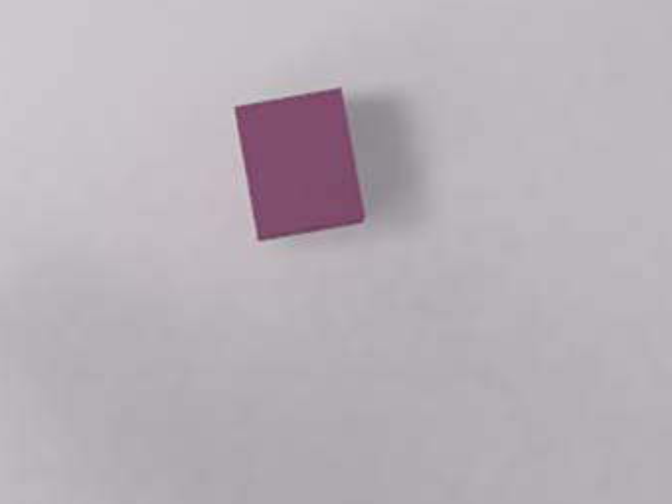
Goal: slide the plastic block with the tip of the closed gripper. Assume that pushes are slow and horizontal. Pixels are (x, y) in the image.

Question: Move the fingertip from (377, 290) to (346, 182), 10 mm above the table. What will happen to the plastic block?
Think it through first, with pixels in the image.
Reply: In the image, it goes mostly up.
The center of mass is at (299, 165).
The push's line passes right of the center of mass.
Pushing up, right of the center of mass, turns it counterclockwise.
Answer: It slides, and turns counterclockwise by about 20° (seen from above).
